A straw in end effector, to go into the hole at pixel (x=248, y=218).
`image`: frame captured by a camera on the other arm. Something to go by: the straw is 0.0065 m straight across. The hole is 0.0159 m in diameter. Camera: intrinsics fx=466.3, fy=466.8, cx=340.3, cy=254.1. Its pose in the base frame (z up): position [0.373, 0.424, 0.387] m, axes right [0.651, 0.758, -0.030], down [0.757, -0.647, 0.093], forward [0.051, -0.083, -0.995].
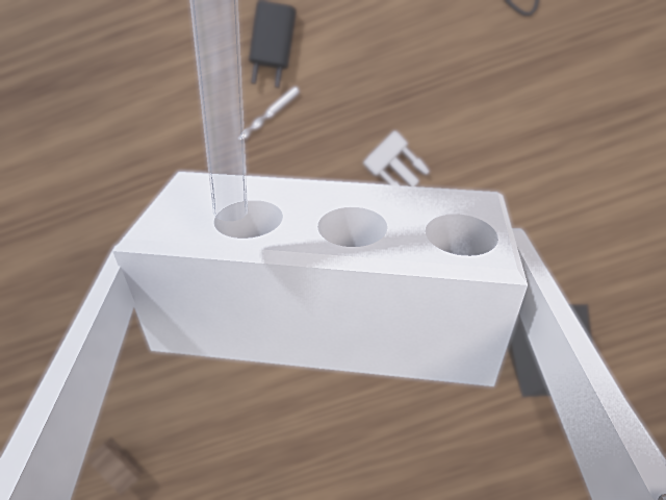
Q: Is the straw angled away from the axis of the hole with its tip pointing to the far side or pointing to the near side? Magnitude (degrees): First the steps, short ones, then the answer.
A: If it were straight, the straw would be seen about 58° from end-on
It's seen about 54° from end-on
Its rear end leans 58 - 54 = 4° to the near side, so its tip points to the far side
=> 4° to the far side

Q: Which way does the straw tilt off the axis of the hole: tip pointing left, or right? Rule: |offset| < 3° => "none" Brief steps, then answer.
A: Tip at (230, 210)
30 mm back along its center line: (217, 45)
If it were straight, that would be at (200, 42)
The difference has a component of 16.1 px right
At about 6.89 px/mm, that's 16.1 / 6.89 = 2.3 mm
Its rear end leans asin(2.3 / 30) = 4° that way, so its tip points left
=> Left

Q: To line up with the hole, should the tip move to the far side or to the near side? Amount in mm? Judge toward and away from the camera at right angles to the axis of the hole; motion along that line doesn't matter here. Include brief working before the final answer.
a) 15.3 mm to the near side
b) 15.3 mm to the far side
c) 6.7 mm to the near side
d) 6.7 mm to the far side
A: Tip at (230, 210), hole at (248, 218)
Gap along the axis ≈ 12.2 mm
Pushed straight in, it lands at (239, 260)
Its miss has a component of 40.6 px to the near side
Scale that way ≈ 2.65 px/mm
Offset = 40.6 / 2.65 = 15.3 mm
=> b

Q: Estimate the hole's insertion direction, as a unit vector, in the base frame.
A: [0.63, -0.56, -0.54]

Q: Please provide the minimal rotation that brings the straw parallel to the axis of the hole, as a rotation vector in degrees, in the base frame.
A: [1, -4, 5]

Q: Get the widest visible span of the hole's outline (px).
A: 69

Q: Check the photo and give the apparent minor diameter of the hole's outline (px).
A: 37

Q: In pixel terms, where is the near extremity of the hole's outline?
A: (252, 237)

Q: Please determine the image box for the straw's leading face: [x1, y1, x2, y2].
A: [212, 201, 247, 221]

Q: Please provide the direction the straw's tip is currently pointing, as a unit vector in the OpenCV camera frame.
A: [-0.09, 0.75, 0.65]

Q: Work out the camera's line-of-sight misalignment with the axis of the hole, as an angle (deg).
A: 57

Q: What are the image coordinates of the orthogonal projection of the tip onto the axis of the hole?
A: (241, 171)
